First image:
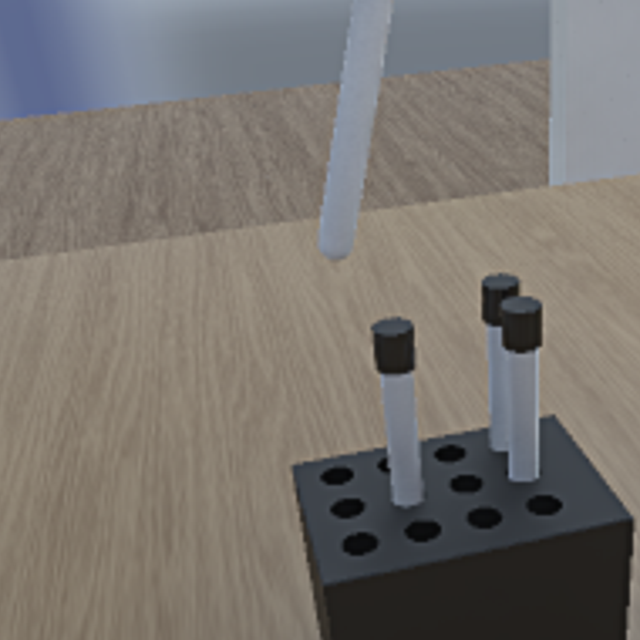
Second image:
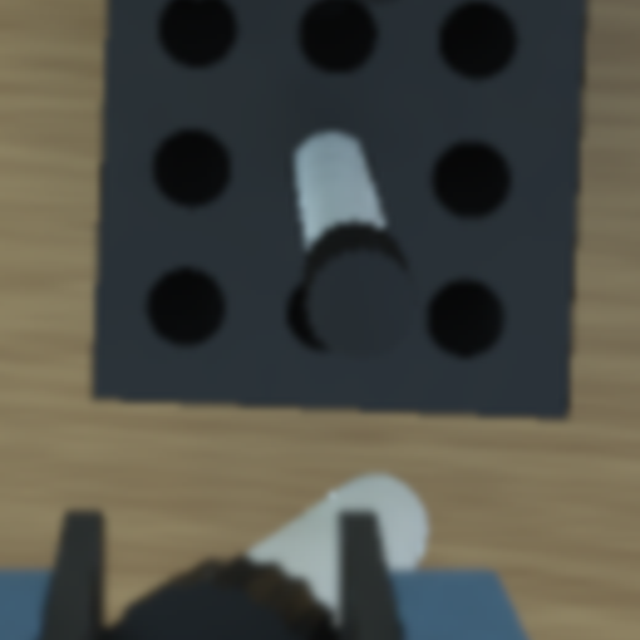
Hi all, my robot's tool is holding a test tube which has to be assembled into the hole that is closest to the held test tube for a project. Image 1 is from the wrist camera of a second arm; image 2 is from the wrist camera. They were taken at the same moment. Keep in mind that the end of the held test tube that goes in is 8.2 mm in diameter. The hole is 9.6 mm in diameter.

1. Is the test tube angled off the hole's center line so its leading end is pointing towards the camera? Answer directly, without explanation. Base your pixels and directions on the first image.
Yes
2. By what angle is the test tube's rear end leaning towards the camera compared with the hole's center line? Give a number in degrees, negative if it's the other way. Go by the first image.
-12
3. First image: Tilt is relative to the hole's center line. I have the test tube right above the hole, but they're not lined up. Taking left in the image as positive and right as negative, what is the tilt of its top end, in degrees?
-16°
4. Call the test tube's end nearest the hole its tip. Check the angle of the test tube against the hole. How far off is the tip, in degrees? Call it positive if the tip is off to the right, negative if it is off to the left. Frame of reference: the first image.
-16°
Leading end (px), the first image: (332, 260)
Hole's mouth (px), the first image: (348, 508)
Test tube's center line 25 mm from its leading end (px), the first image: (350, 146)
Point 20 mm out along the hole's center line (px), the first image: (339, 444)
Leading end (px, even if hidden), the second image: (380, 524)
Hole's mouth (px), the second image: (325, 312)
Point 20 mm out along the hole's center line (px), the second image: (335, 370)
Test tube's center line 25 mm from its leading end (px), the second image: (352, 554)
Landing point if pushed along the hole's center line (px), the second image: (333, 278)
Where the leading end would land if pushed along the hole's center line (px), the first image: (363, 506)
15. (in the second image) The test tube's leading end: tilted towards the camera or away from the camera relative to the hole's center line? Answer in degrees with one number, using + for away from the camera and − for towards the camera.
20
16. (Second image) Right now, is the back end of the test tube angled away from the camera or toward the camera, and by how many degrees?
Toward the camera, 20 degrees
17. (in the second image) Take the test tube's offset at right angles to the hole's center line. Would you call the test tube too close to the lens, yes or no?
Yes
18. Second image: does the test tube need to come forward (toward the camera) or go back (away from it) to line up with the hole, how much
back, 4 mm
